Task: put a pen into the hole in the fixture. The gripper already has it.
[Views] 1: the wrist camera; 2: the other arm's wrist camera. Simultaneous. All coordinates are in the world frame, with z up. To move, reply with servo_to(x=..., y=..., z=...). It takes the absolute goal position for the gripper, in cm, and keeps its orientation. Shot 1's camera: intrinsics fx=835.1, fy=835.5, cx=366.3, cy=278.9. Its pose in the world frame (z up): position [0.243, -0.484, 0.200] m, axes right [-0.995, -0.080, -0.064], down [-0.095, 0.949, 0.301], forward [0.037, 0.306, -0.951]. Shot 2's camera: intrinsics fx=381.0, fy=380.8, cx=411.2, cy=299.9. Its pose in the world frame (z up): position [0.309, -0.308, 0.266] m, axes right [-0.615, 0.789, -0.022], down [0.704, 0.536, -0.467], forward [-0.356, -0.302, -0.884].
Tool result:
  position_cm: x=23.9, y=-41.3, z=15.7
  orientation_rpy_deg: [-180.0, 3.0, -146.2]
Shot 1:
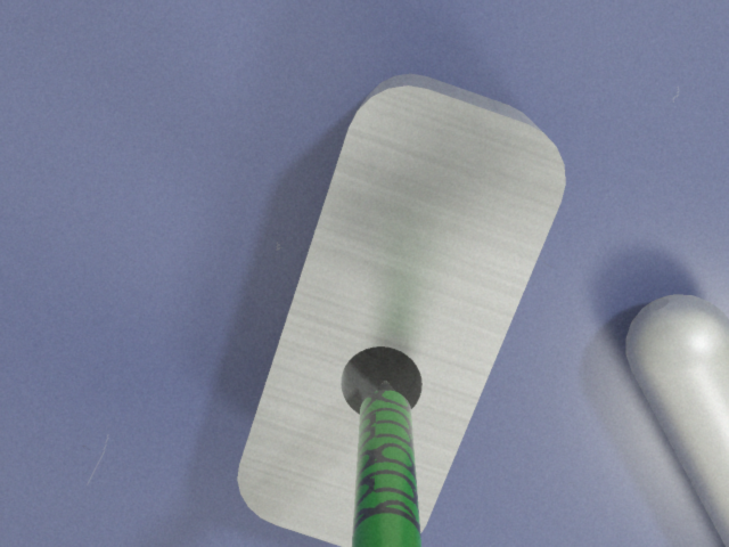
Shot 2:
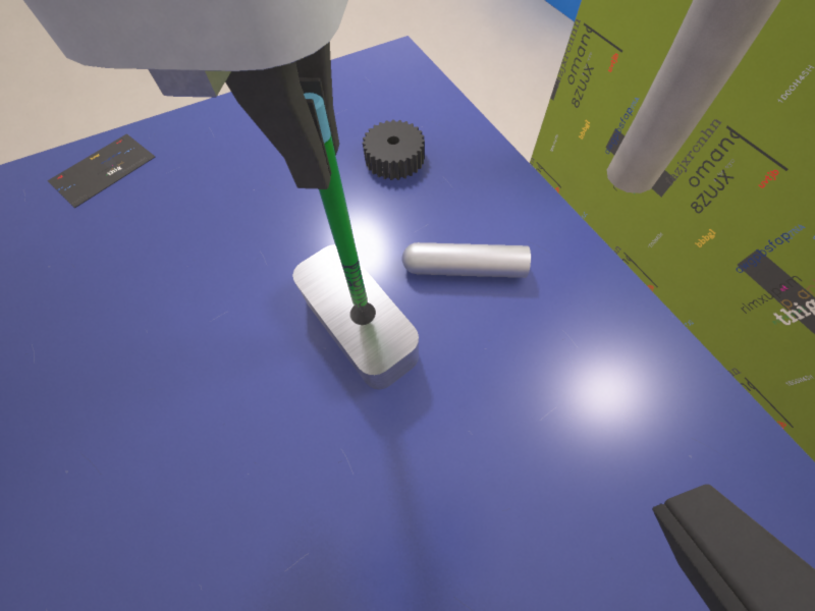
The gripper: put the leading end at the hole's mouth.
servo_to(x=24.0, y=-41.2, z=15.7)
